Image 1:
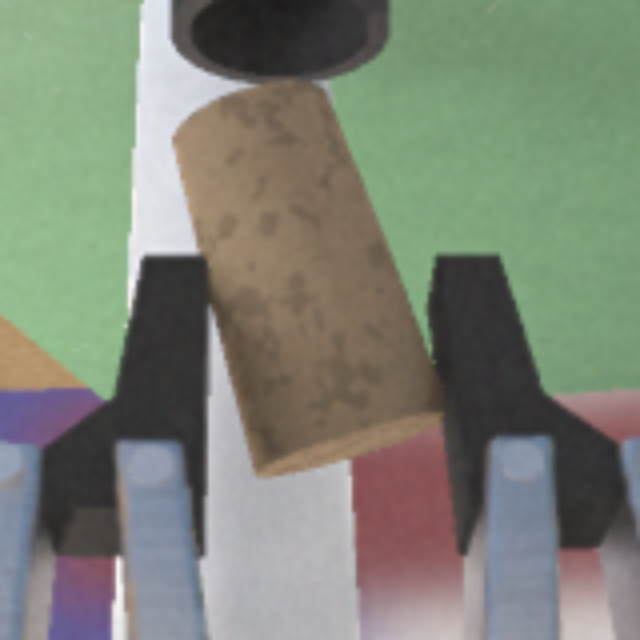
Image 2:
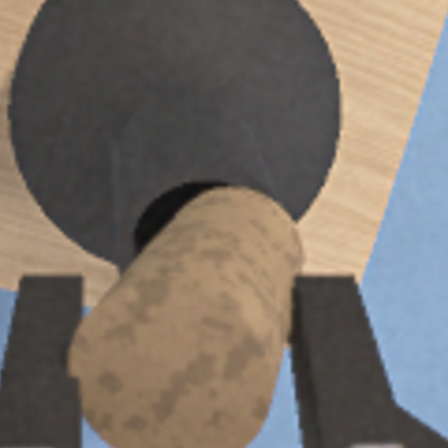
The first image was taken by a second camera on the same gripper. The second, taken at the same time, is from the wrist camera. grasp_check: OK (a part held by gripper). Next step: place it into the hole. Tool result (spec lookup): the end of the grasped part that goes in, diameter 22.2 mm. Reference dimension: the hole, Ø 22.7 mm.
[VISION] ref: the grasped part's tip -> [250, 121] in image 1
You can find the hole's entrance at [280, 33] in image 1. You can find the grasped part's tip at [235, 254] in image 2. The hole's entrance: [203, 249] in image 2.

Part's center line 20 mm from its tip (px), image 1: [298, 270]
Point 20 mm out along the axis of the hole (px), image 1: [282, 180]
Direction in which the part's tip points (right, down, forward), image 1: [-0.28, -0.90, 0.33]
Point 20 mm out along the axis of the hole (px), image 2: [214, 304]
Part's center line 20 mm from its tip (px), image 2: [207, 306]
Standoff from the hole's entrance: 10.6 mm
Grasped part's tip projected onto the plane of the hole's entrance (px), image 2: [228, 227]
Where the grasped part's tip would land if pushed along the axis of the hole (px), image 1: [250, 47]

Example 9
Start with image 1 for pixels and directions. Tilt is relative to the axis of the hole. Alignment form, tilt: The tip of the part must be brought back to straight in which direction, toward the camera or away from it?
The tip must be brought back 2° away from the camera.

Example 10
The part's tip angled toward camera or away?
toward

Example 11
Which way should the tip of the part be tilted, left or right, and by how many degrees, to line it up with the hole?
Right, 16 degrees

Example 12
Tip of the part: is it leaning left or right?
Left.

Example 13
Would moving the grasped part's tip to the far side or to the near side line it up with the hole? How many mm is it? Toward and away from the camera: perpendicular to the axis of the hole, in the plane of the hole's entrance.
3.5 mm to the near side

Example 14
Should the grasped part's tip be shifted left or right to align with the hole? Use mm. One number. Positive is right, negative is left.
+3.7

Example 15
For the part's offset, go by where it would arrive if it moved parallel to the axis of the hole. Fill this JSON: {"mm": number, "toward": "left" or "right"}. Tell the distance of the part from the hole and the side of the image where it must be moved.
{"mm": 3.7, "toward": "right"}

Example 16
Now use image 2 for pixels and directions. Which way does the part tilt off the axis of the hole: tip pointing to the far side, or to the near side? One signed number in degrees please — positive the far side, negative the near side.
+6
